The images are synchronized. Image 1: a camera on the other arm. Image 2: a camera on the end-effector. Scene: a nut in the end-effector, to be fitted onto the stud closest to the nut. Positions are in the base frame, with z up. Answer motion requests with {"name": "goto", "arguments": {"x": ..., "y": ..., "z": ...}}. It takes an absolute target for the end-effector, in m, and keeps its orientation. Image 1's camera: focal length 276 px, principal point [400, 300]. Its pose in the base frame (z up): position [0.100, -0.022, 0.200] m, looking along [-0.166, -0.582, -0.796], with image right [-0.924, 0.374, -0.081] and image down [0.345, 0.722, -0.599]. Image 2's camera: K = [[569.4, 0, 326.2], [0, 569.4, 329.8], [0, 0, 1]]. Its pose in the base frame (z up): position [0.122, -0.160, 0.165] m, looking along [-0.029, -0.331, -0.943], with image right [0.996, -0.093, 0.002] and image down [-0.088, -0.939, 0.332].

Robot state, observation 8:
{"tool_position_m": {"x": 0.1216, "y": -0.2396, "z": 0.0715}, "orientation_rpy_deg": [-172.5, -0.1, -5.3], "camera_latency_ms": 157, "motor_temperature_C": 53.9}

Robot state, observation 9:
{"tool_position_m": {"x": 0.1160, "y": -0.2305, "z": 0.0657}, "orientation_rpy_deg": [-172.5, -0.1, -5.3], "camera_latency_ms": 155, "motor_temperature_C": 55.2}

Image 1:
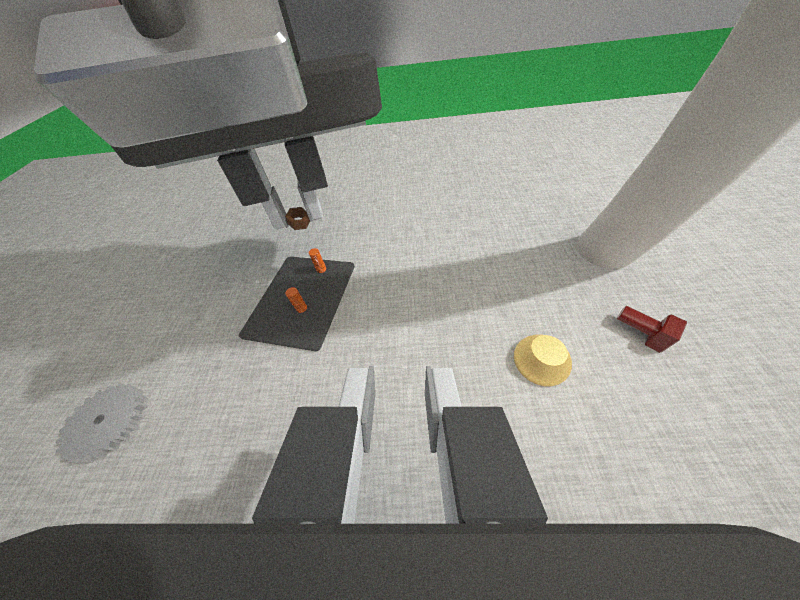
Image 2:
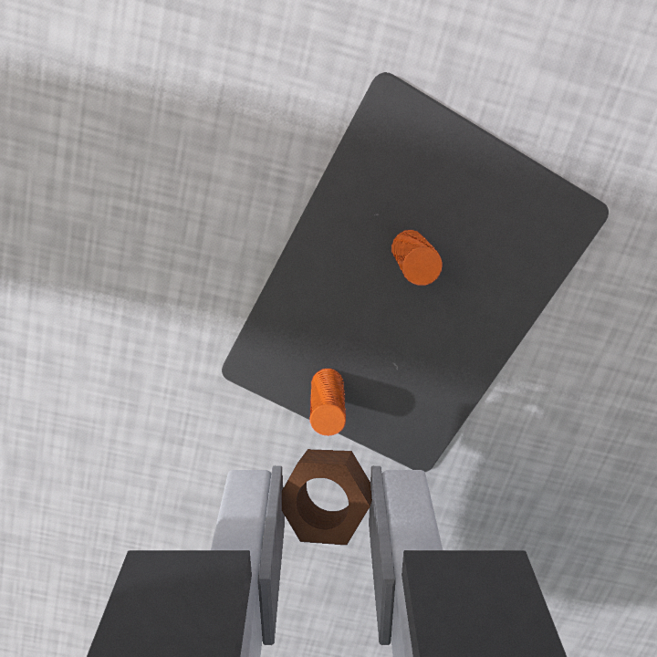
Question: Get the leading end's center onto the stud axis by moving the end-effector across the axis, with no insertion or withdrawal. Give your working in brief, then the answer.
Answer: Now at {"x": 0.1160, "y": -0.2305, "z": 0.0657}
Move by {"x": -0.0008, "y": -0.0040, "z": 0.0000}
x: 0.1160 - 0.0008 = 0.1152
y: -0.2305 - 0.0040 = -0.2345
z: 0.0657 + 0.0000 = 0.0657
So: {"name": "goto", "arguments": {"x": 0.1152, "y": -0.2345, "z": 0.0657}}
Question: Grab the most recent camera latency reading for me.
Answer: 155 ms
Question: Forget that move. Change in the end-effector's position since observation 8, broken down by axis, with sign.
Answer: {"x": -0.0056, "y": 0.0091, "z": -0.0058}
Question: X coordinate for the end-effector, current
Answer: 0.1160
